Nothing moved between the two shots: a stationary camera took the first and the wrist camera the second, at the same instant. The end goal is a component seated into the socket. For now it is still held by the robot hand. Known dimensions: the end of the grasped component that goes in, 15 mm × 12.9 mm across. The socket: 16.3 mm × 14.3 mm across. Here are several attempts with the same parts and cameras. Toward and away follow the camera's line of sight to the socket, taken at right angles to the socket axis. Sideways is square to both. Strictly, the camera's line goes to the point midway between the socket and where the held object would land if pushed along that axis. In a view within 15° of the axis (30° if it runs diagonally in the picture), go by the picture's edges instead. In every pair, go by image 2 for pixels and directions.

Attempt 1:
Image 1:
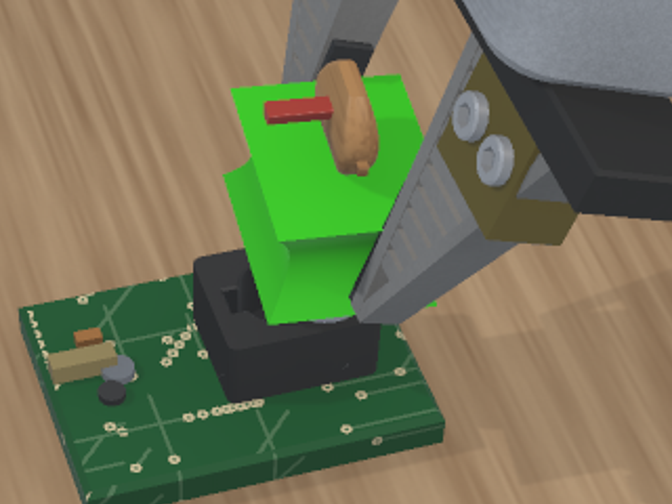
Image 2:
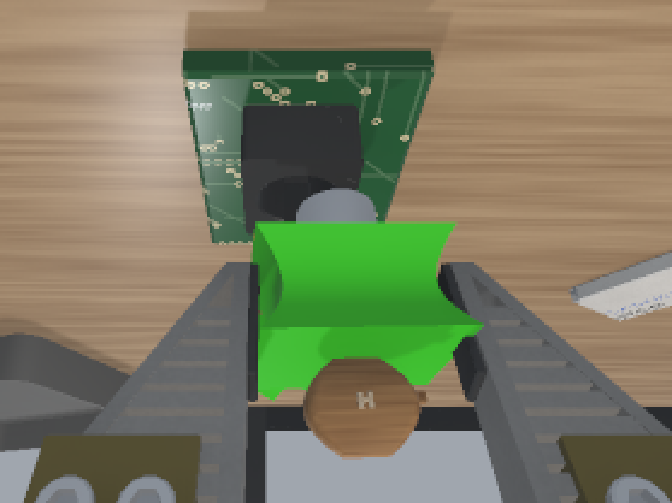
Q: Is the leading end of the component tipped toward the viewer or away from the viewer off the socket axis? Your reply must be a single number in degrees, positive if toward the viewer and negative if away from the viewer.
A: -2
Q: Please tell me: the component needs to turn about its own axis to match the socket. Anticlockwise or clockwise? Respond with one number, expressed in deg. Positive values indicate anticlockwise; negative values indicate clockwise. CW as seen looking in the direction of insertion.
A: 5
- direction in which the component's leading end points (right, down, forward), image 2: [-0.05, -0.85, 0.53]

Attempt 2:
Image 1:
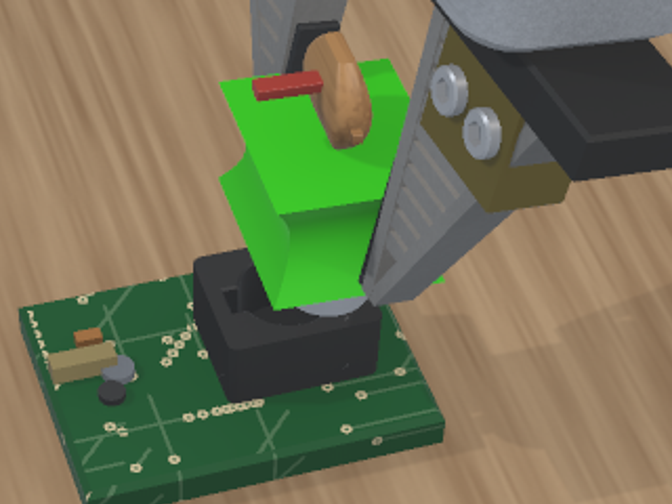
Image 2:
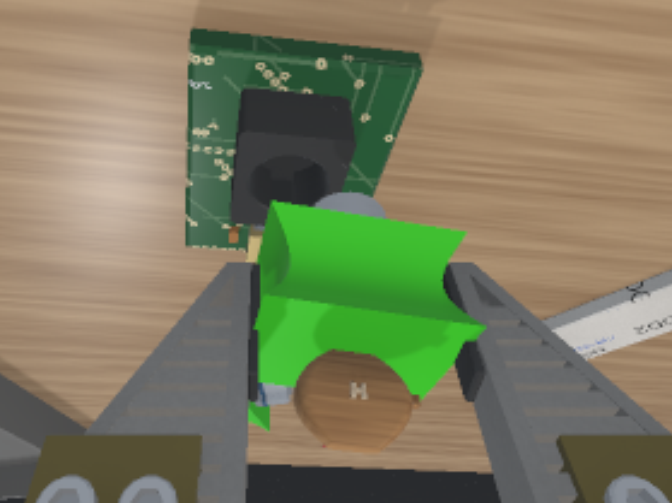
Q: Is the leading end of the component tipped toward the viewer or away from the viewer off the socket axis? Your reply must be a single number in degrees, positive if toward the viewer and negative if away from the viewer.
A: -2
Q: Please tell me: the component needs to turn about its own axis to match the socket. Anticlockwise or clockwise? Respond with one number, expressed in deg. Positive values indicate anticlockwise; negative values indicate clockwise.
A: 2
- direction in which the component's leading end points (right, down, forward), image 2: [0.06, -0.77, 0.63]

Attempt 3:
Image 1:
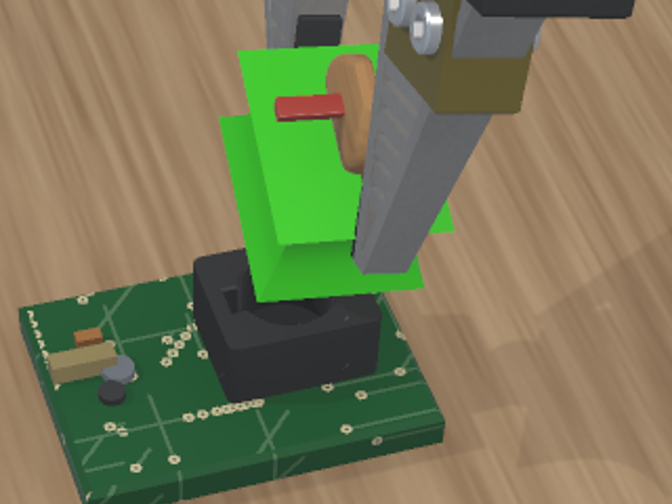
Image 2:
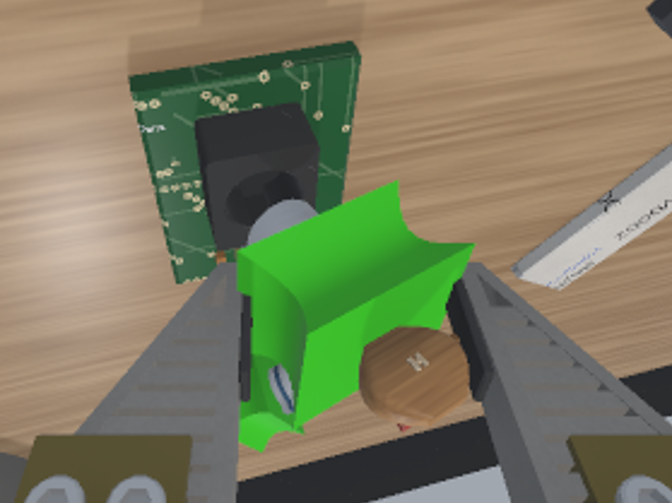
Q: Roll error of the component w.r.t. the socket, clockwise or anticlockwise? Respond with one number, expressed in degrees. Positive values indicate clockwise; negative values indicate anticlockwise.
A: 5
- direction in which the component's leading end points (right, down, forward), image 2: [-0.55, -0.61, 0.57]

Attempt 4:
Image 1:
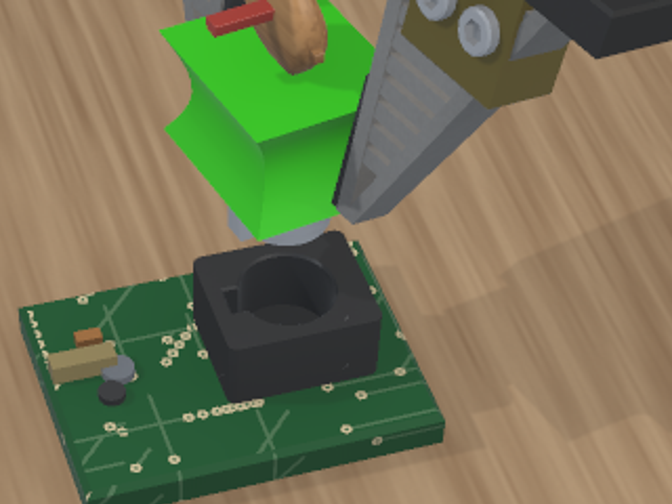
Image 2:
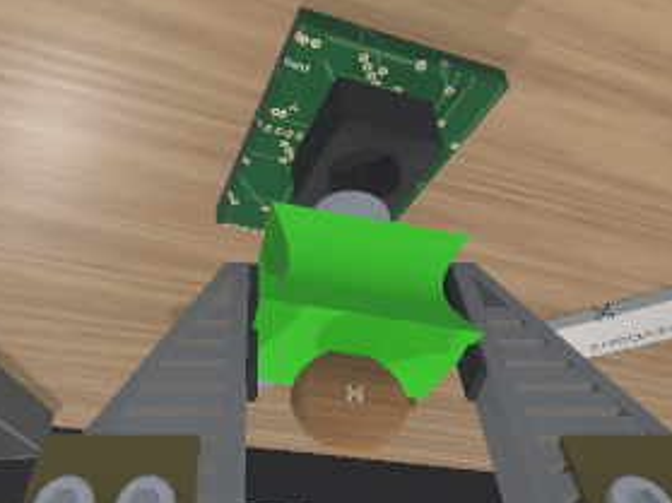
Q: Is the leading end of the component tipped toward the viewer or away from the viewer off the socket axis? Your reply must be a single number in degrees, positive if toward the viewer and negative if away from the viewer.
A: -2
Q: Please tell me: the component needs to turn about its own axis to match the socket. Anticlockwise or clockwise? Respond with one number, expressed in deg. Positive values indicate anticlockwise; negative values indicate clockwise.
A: -10
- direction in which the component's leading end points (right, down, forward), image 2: [0.09, -0.79, 0.60]

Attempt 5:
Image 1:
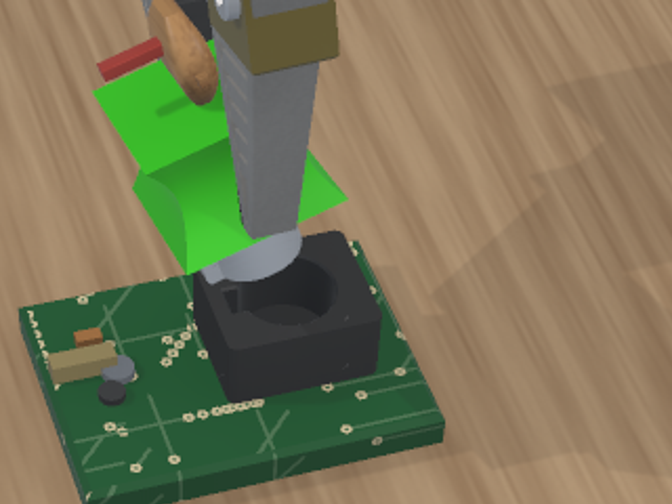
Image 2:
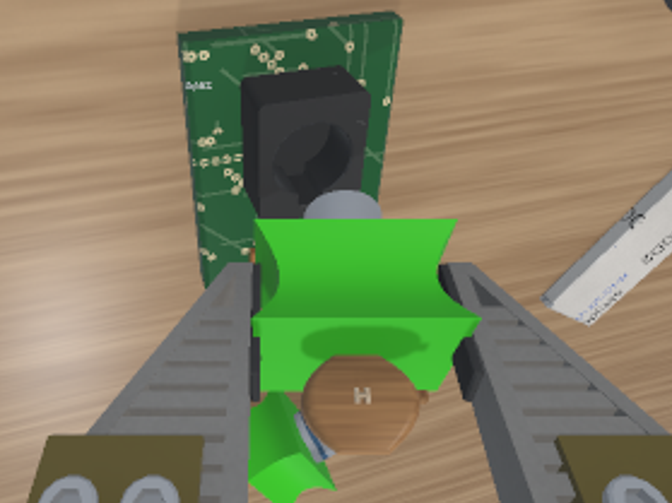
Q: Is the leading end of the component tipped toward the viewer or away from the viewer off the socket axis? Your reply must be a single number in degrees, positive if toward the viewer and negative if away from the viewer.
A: 5
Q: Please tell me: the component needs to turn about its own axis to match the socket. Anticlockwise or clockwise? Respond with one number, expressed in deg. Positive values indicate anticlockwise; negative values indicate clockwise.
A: -2
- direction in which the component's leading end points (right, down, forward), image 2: [0.00, -0.81, 0.59]
